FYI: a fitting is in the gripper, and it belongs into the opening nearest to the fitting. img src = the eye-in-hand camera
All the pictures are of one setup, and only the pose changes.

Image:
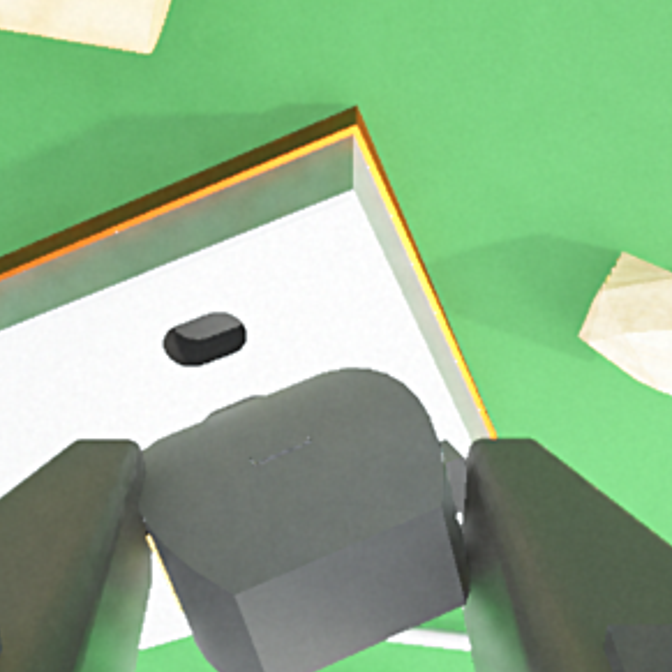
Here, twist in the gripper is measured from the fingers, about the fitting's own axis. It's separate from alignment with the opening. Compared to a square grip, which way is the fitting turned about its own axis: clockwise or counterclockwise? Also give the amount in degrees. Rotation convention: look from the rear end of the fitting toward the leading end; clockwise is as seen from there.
counterclockwise, 15.9 deg

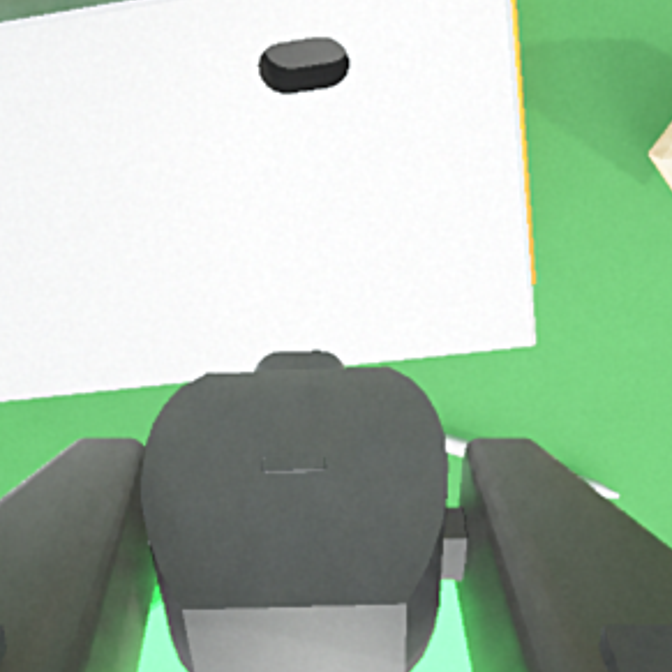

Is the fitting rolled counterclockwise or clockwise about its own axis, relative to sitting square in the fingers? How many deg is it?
counterclockwise, 2.4 deg

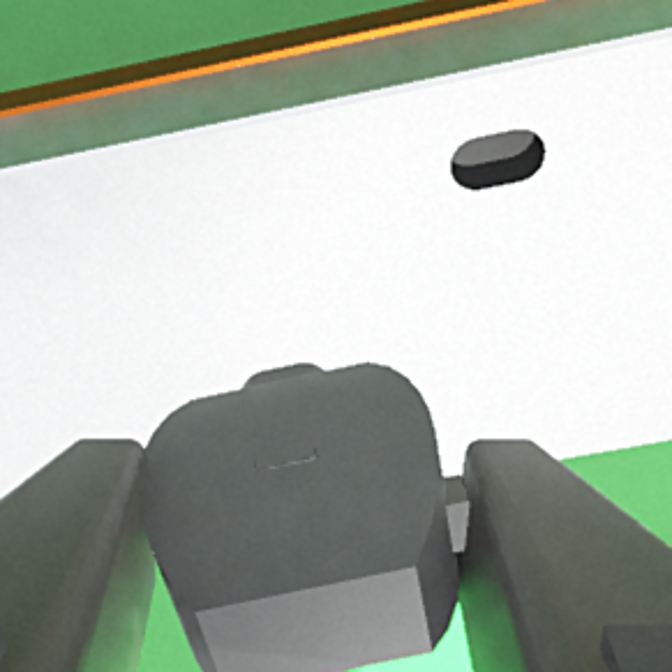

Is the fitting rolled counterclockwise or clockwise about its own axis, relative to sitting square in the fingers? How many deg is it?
counterclockwise, 11.3 deg

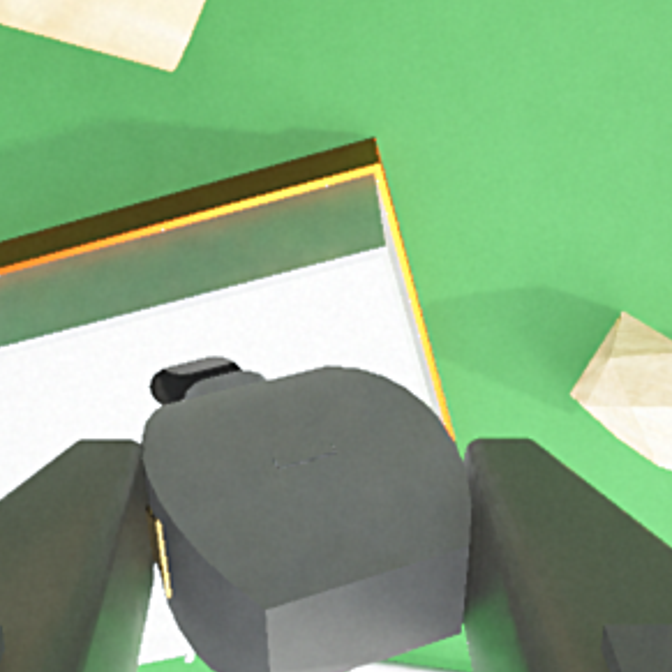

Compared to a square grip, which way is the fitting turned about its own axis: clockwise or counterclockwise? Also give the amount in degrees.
counterclockwise, 1.5 deg

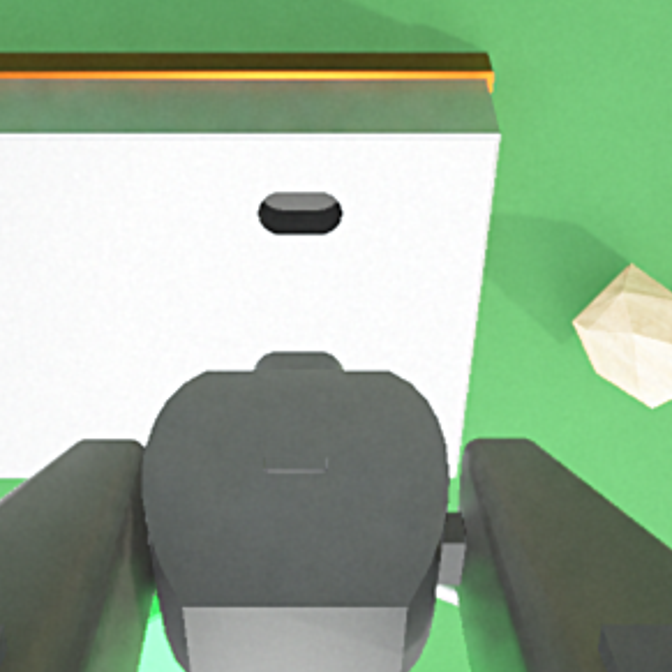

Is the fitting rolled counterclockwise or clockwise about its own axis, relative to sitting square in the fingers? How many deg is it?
0.0 deg
